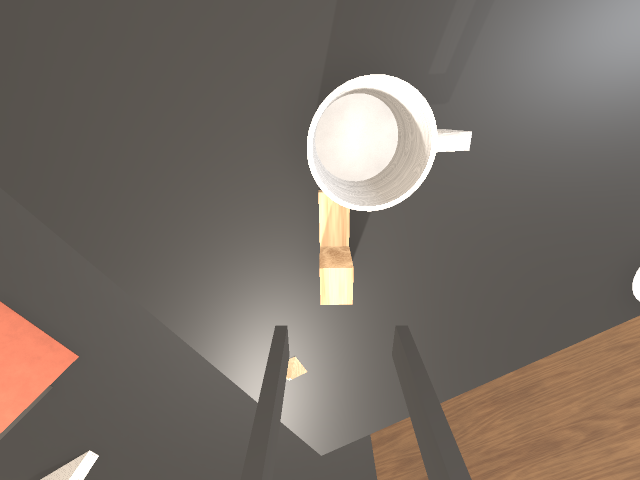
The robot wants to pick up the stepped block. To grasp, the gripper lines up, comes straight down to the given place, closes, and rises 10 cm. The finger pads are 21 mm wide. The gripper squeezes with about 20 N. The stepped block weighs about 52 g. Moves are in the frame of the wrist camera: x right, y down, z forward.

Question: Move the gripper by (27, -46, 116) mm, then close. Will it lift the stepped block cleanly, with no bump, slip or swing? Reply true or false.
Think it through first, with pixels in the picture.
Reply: Open fingertips: (329, 250) and (389, 250)
Their height above the table: 26 mm
Way in: a finger hits the stepped block at (323, 267).
Answer: false

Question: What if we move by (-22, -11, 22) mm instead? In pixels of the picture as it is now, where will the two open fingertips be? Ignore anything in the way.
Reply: (258, 309) and (350, 309)

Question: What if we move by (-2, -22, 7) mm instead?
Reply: (286, 297) and (386, 297)

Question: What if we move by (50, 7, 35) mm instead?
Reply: (366, 332) and (452, 331)

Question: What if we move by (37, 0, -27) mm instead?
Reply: (360, 359) and (485, 359)

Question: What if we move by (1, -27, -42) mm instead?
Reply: (280, 309) and (422, 308)

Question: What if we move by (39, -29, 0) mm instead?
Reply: (356, 288) and (461, 287)

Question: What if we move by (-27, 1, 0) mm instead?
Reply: (241, 341) and (345, 341)
